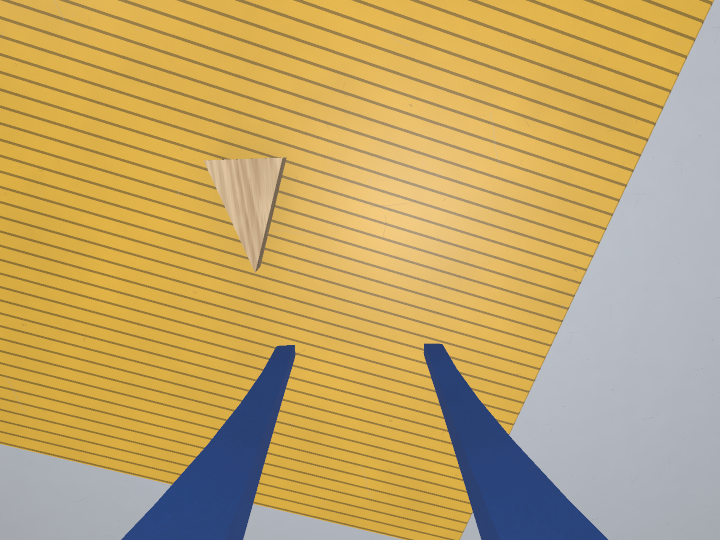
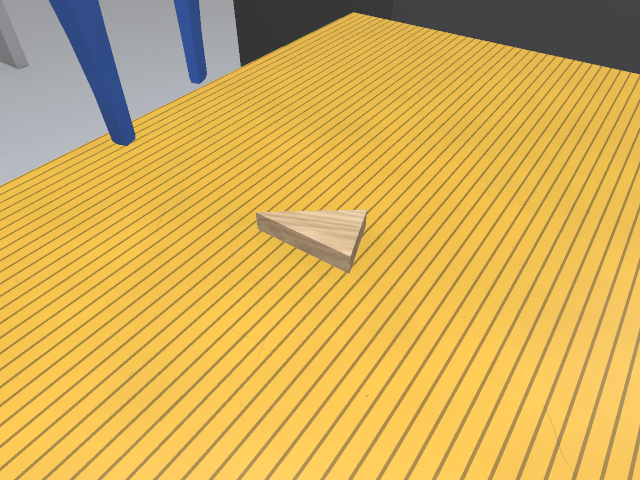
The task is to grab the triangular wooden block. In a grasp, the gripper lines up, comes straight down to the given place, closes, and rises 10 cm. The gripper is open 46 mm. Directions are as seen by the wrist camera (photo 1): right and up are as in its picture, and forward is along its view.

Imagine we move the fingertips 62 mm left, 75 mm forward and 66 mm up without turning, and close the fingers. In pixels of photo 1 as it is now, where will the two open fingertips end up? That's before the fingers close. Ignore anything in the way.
[202, 200] and [287, 199]

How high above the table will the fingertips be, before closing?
20 mm

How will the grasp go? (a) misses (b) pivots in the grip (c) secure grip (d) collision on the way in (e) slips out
a

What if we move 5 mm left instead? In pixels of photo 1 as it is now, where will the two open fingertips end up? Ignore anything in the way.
[282, 348] and [411, 347]

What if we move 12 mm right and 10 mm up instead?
[327, 322] and [456, 321]
